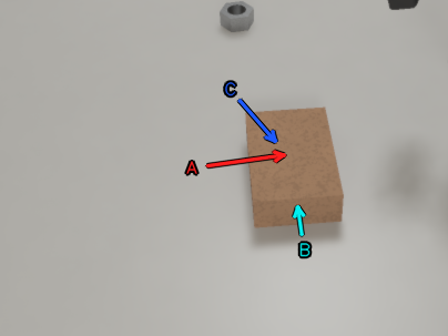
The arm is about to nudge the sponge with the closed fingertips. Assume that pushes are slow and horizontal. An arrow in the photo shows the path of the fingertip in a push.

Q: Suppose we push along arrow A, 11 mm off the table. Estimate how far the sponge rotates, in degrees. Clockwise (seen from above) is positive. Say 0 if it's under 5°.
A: 25
